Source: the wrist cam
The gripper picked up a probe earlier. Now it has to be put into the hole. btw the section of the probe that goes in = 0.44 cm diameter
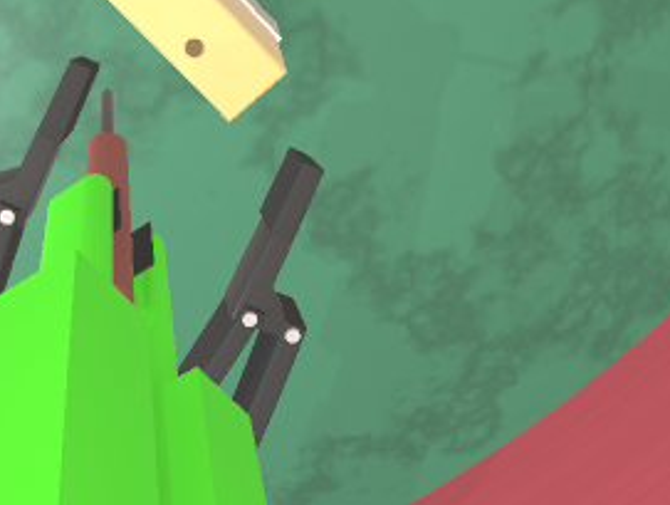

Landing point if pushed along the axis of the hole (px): (123, 54)
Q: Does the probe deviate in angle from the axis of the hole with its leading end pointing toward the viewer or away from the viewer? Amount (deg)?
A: 1° toward
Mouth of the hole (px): (194, 48)
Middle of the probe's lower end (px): (107, 88)
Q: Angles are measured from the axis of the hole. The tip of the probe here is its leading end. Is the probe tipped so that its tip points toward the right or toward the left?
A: Its tip points toward the left.
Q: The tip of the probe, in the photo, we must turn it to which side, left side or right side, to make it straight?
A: right
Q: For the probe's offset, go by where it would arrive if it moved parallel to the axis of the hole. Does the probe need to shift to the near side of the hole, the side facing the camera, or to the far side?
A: near
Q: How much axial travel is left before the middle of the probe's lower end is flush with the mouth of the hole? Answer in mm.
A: Hard to tell from this far: roughly 19 to 45 mm. A closer look would help.
